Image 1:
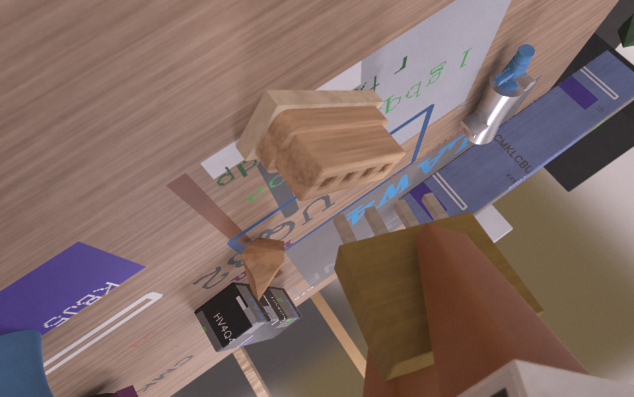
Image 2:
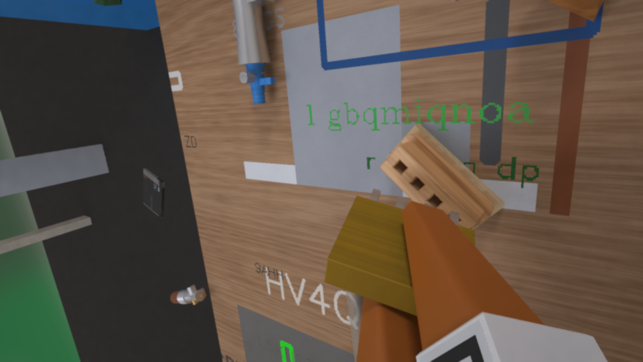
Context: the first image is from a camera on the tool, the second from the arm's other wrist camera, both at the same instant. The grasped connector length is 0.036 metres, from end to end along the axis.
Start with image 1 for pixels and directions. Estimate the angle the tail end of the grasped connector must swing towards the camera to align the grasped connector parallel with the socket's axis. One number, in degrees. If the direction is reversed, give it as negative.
-19
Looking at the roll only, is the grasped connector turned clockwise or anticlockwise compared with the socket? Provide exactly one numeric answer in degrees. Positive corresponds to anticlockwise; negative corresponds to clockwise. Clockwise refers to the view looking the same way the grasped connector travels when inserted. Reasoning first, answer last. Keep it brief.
Across its leading end, its midline runs from [333, 218] to [430, 195]
Matched to the socket, that would run from [341, 202] to [421, 210]
So it's rolled about 24° anticlockwise
Answer: 24
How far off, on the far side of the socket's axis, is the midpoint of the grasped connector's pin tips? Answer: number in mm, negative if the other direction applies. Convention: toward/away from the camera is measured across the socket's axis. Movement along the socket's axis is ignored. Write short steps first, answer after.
Image 1: leading end at [384, 206], socket at [358, 175]
Image 2: leading end at [414, 203], socket at [425, 193]
Let g be the gap along the axis, d the offset away from image 1's camera, and s the offset to the right in image 1
s ≈ 0.2 mm
In image 1 it looks 9.8 mm out along the axis: 0.95 g + 0.3 d = 9.8
In image 2 it looks 0.0 mm across the axis (down is positive): -0.85 d - 0.52 s = 0.0
Solving: g = 10.4 mm, d = -0.1 mm
Answer: -0.1
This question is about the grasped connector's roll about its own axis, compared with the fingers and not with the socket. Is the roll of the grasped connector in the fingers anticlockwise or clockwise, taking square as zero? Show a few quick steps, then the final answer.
Across its leading end, its midline runs from [333, 218] to [430, 195]
Square in the fingers, that would run from [338, 207] to [424, 206]
So it's rolled about 18° anticlockwise
Answer: Anticlockwise
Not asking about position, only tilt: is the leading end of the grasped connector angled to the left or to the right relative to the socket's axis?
Right
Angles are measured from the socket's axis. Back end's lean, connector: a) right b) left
b
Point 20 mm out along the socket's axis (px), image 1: [408, 239]
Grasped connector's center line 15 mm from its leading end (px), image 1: [413, 257]
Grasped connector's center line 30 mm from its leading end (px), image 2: [397, 276]
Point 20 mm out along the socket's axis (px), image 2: [402, 213]
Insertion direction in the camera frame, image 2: [0.57, -0.26, 0.78]
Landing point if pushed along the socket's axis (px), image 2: [425, 193]
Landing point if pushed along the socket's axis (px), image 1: [358, 174]
